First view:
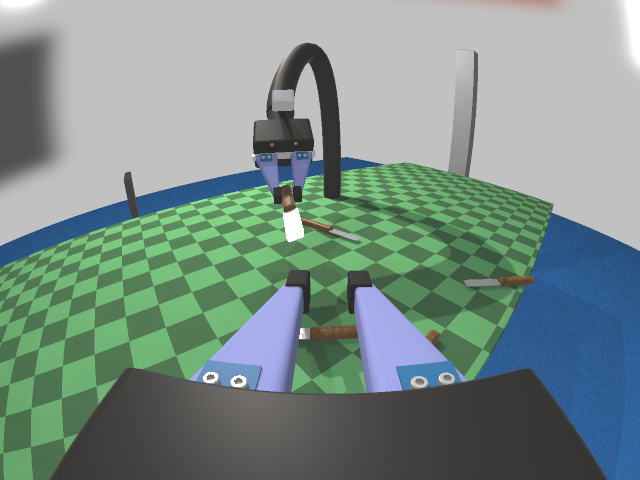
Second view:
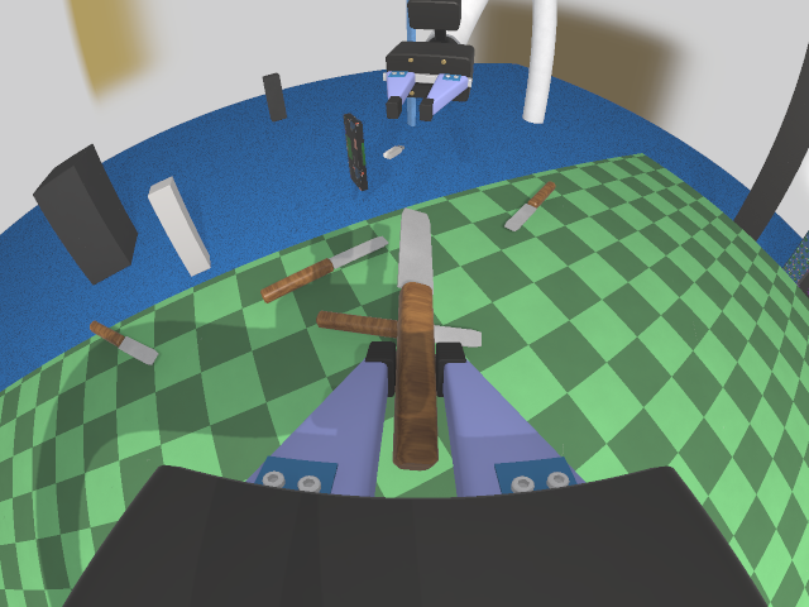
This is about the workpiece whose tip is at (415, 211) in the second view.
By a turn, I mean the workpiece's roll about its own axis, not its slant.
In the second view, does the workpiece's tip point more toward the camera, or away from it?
away
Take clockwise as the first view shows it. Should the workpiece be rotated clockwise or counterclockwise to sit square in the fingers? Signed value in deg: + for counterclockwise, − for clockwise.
-19
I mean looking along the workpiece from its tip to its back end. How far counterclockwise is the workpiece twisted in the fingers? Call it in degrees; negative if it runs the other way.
19
